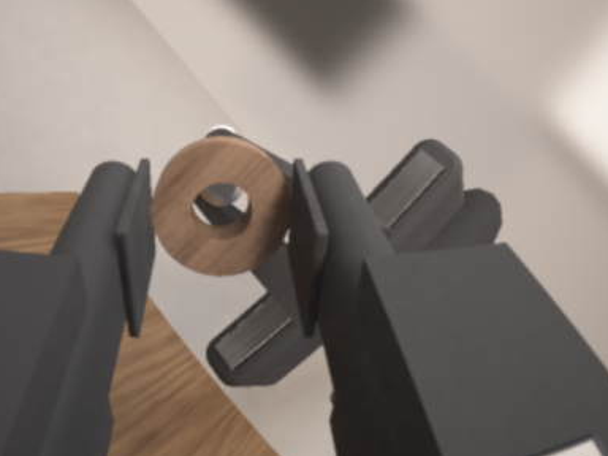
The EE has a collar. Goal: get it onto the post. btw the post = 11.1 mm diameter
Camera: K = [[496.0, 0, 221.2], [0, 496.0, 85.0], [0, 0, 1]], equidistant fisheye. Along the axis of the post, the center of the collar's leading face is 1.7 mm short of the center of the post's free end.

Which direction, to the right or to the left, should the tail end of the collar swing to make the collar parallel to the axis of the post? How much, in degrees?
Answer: Left, 2°
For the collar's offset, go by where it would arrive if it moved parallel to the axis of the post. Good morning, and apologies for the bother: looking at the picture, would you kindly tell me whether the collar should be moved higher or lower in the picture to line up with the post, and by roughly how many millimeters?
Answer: Higher, by 3 mm
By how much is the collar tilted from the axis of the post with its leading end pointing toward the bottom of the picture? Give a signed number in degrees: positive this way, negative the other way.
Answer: 0
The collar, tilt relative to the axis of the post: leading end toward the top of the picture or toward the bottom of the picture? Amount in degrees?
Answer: 0°
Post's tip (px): [221, 185]
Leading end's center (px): [220, 199]
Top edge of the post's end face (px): [221, 170]
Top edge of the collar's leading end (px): [220, 136]
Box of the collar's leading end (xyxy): [155, 136, 283, 259]
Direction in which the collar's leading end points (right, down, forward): [-0.04, -0.02, 1.00]
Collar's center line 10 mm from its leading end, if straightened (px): [220, 211]
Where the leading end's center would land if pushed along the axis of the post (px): [220, 198]
